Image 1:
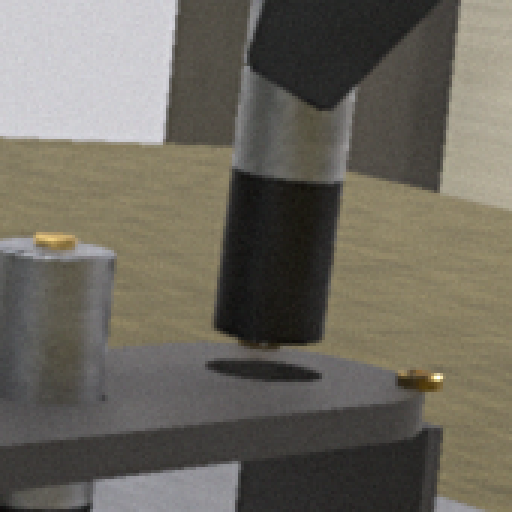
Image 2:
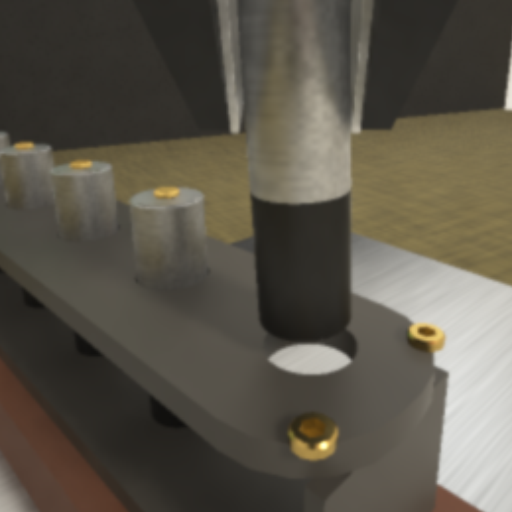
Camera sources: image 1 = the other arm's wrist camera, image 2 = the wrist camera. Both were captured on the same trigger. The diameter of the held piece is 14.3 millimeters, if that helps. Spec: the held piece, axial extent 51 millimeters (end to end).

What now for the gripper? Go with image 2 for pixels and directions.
Tilt the held piece's rear end 2.2° to the right, pivoting on its bottom. Shift the held piece 0.8 mm to the right. Then push it straight in.

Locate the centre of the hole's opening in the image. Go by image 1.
(263, 370)

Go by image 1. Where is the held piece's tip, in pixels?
(267, 334)

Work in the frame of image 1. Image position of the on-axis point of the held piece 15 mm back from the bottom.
(282, 218)

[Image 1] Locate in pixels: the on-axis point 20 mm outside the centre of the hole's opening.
(279, 215)

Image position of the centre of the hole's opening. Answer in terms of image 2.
(310, 343)

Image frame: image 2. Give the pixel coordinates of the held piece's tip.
(305, 316)

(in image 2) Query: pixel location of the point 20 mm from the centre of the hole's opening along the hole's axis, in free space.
(311, 224)

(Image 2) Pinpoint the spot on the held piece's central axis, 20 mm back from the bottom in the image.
(300, 194)

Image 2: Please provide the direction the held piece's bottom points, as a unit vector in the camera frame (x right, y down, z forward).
[0.04, 0.95, 0.30]

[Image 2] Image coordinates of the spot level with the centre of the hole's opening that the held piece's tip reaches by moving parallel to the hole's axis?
(304, 344)

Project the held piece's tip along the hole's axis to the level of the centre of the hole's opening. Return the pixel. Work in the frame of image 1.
(263, 372)

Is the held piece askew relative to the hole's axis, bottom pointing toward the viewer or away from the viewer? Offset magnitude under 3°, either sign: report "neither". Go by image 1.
neither

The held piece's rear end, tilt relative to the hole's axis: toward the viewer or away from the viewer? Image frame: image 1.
Toward
